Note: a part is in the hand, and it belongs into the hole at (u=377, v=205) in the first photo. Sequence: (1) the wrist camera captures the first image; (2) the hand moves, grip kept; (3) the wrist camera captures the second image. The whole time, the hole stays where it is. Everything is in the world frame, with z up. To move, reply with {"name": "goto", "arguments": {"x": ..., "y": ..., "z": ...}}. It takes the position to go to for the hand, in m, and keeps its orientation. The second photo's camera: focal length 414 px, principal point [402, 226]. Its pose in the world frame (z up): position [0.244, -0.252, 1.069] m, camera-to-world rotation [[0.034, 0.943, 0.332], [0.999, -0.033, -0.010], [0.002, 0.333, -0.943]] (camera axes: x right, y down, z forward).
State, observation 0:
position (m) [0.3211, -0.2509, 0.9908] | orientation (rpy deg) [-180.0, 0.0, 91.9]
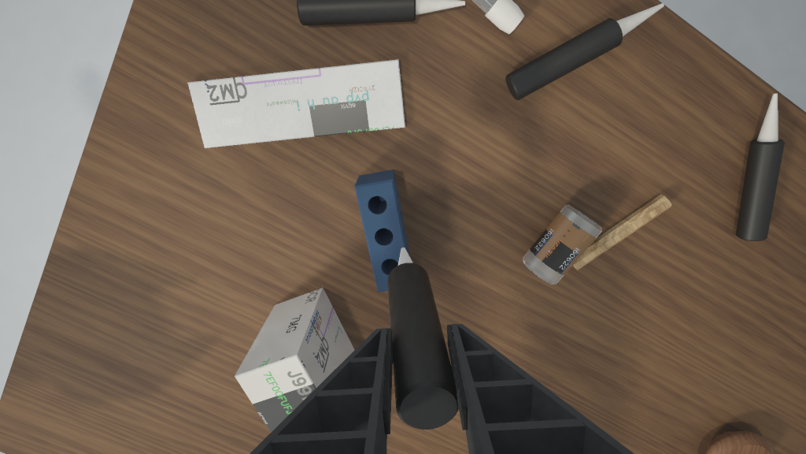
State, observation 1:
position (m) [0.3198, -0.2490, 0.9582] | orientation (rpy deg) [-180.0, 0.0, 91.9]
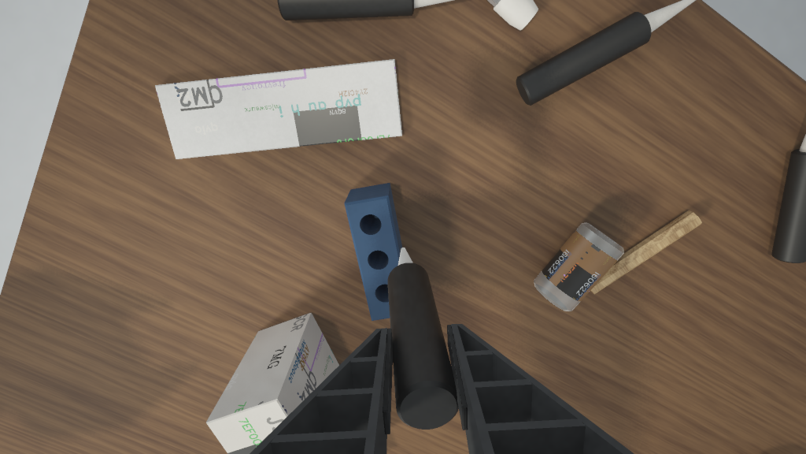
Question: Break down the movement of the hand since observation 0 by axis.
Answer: [-0.0013, 0.0019, -0.0326]

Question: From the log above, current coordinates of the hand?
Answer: [0.3198, -0.2490, 0.9582]
